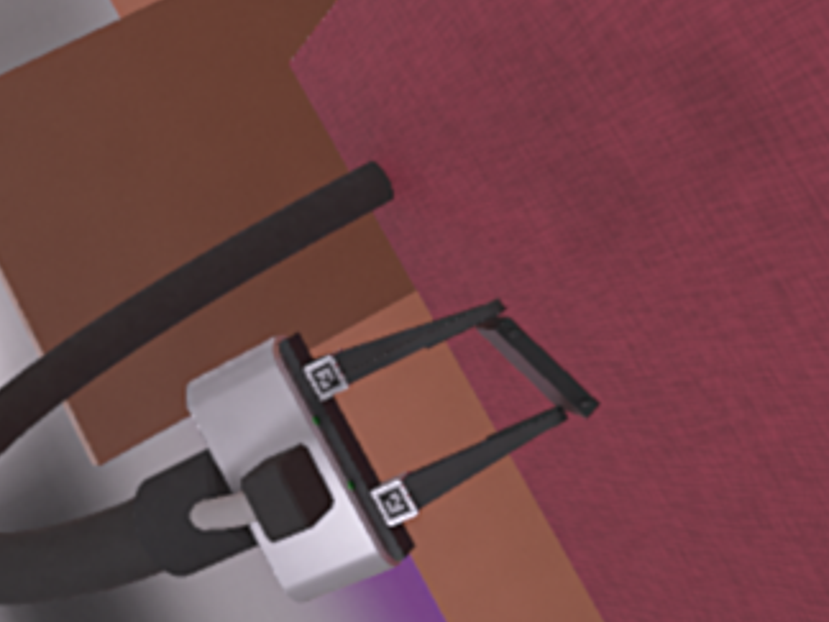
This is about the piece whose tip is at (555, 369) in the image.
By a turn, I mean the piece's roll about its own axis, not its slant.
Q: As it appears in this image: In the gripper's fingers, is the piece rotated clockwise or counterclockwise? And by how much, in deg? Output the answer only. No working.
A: 17° counterclockwise
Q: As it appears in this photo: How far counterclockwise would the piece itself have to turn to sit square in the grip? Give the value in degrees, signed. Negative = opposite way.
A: -17
